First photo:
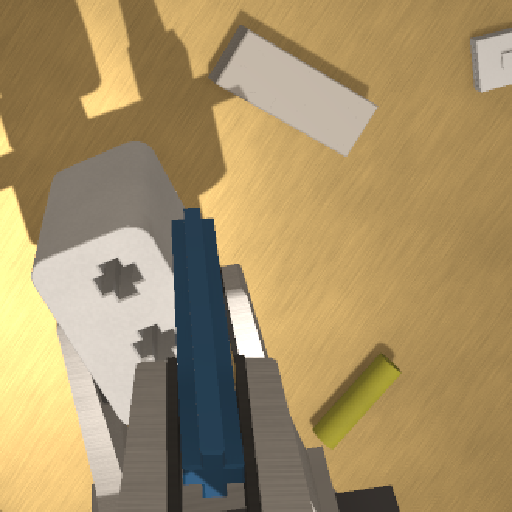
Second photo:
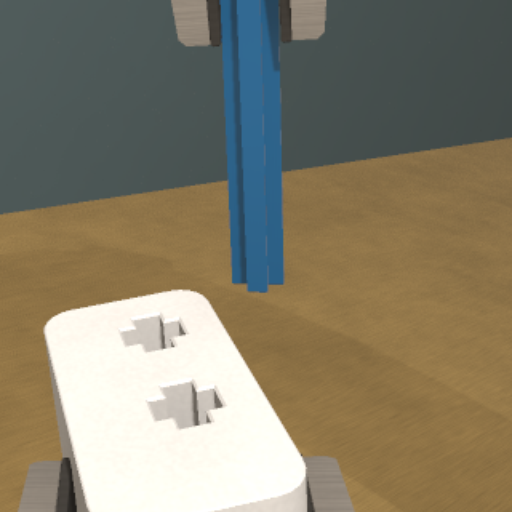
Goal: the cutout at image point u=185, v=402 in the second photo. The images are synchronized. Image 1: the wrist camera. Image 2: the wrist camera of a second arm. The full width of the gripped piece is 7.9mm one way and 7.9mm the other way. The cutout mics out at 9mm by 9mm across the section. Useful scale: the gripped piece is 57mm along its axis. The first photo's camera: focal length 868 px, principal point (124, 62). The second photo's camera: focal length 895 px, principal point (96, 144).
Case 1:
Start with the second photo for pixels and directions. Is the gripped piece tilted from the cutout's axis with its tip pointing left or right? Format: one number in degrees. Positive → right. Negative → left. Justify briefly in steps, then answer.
Tip at (258, 280)
30 mm back along its center line: (252, 99)
If it were straight, that would be at (250, 99)
The difference has a component of 2.6 px right
At about 7.02 px/mm, that's 2.6 / 7.02 = 0.4 mm
Its tail end leans asin(0.4 / 30) = 1° that way, so its tip points left
Final answer: -1
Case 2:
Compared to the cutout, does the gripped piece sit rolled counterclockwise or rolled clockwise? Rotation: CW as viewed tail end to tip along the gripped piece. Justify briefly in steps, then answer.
Across its tip, its midline runs from (232, 279) to (283, 280)
Matched to the cutout, that would run from (234, 284) to (282, 276)
So it's rolled about 22° clockwise
Final answer: Clockwise
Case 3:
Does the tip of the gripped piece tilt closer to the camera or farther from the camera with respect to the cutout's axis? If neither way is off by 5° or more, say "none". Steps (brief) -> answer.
If it were straight, the gripped piece would be seen about 59° from end-on
It's seen about 60° from end-on
Its tail end leans 60 - 59 = 1° farther from the camera, so its tip points closer to the camera
Final answer: none
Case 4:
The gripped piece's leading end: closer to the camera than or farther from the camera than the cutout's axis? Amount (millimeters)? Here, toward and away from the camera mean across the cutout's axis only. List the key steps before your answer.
The second photo: tip at (258, 280), cutout at (185, 402)
The first photo: tip at (192, 225), cutout at (156, 345)
Let g be the gap along the axis, d the offset away from the second photo's camera, and s the offset to the right in the second photo
s ≈ 11.3 mm
In the second photo it looks 17.7 mm out along the axis: 0.79 g + 0.61 d - 0.04 s = 17.7
In the first photo it looks -21.3 mm out along the axis: 0.65 g - 0.75 d - 0.13 s = -21.3
Solving: g = 1.5 mm, d = 27.8 mm
Final answer: 27.8 mm farther
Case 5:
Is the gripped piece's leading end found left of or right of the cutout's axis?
Right
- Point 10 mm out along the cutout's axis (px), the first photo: (156, 380)
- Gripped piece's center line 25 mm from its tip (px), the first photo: (199, 311)
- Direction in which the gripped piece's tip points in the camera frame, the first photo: [0.03, -0.38, 0.93]
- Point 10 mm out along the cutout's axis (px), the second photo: (180, 337)
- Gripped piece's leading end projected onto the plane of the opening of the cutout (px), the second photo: (258, 288)
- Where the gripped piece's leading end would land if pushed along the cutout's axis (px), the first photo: (192, 221)
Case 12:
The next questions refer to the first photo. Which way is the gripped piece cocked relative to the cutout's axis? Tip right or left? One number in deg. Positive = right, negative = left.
-1
